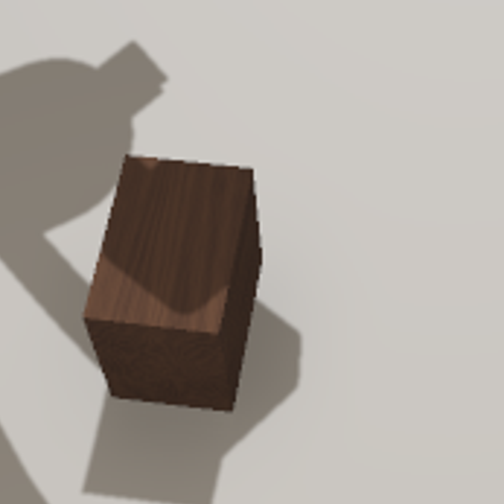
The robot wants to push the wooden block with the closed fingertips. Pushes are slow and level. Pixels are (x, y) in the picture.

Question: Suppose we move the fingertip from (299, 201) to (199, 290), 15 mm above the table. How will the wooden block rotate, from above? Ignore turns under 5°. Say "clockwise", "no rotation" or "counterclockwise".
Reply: no rotation
